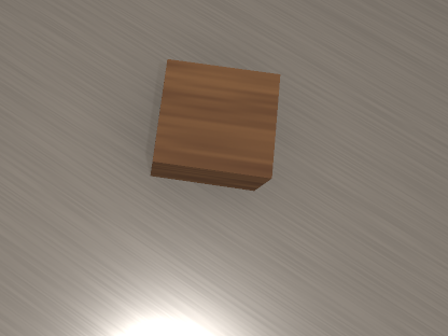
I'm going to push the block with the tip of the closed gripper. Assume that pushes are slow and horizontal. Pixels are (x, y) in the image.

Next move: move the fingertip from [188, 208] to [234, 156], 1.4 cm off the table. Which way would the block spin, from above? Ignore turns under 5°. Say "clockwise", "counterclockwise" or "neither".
counterclockwise
